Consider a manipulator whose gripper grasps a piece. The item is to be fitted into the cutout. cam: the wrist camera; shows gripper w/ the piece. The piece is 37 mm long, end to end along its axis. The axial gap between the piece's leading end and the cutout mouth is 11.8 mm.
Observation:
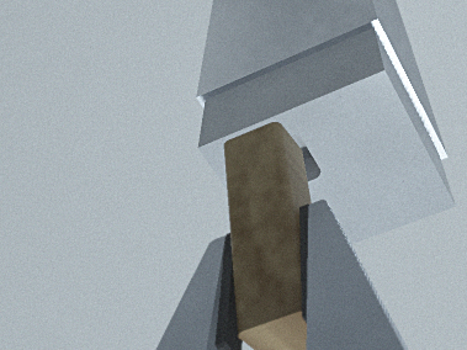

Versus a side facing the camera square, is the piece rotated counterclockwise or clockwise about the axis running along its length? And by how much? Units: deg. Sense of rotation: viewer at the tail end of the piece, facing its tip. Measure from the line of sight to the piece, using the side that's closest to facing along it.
Counterclockwise, 22.1°

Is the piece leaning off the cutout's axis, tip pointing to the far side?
No

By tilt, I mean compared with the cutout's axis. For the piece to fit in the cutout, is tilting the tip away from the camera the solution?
Yes

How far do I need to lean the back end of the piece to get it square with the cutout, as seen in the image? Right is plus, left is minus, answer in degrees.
-6.8°

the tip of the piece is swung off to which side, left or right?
left

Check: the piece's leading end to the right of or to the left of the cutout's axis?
Left

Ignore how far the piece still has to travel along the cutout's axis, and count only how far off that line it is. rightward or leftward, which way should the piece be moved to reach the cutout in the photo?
rightward

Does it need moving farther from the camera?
Yes.

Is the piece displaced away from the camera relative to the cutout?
No

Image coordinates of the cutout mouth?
(283, 164)

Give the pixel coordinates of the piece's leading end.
(263, 148)

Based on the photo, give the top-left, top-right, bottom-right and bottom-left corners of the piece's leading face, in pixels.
(220, 143), (277, 119), (304, 153), (249, 175)

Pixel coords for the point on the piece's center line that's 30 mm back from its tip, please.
(282, 293)

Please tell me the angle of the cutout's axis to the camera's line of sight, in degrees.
39.6°

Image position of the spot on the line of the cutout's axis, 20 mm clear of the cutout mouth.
(284, 231)

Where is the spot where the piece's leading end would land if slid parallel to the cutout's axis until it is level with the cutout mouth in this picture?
(264, 113)

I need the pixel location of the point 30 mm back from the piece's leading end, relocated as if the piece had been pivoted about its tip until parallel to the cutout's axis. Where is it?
(260, 266)

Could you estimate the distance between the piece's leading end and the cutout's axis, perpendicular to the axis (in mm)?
14.4 mm
